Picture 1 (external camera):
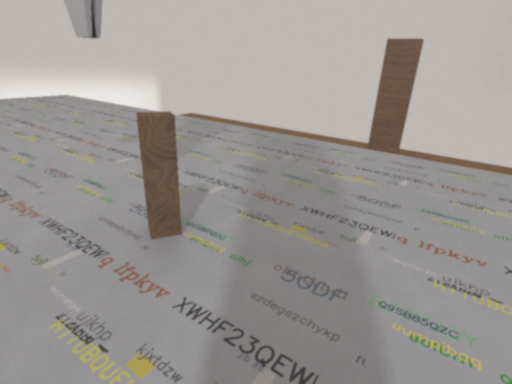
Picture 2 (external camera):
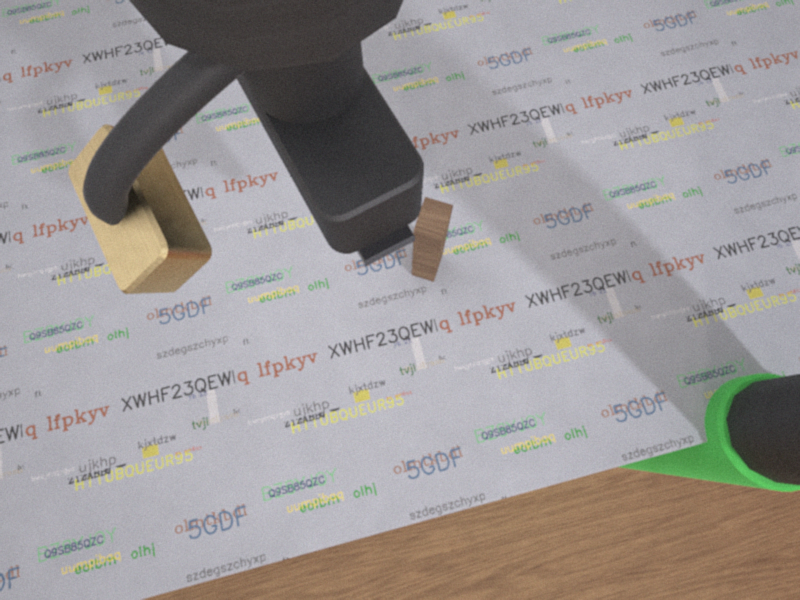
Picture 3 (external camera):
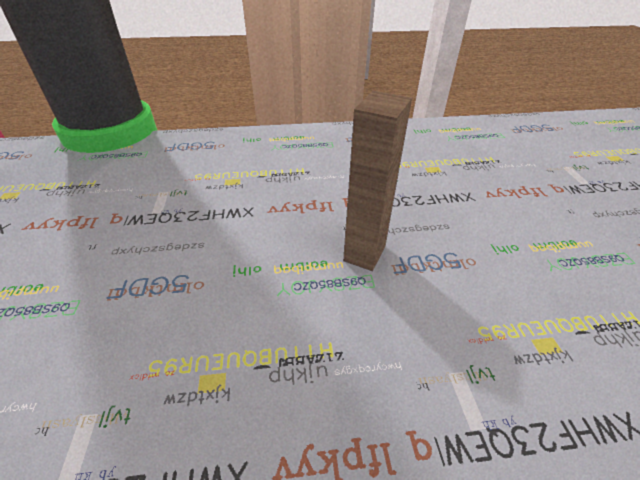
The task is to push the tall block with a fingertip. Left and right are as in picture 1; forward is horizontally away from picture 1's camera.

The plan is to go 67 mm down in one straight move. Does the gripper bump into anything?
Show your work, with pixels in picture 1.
Path of the gripper's tip: [88, 37] to [101, 124]
Height above the table: 155 mm to 88 mm
Nothing is in the way.
Answer: No.
